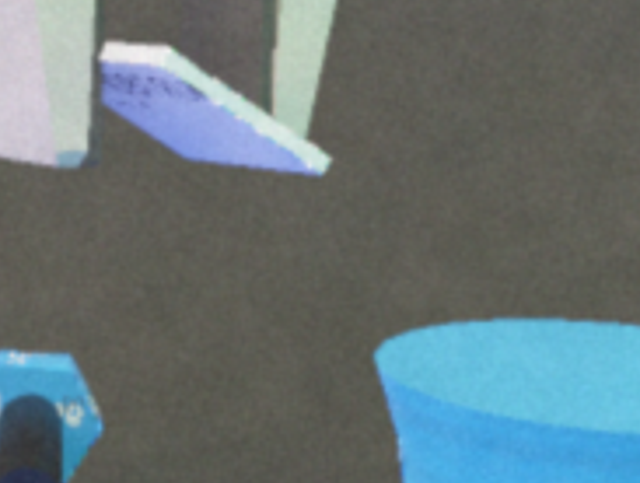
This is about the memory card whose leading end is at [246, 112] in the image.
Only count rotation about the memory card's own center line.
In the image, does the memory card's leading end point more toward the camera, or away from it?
toward

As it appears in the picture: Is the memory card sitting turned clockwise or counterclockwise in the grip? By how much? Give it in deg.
clockwise, 31°
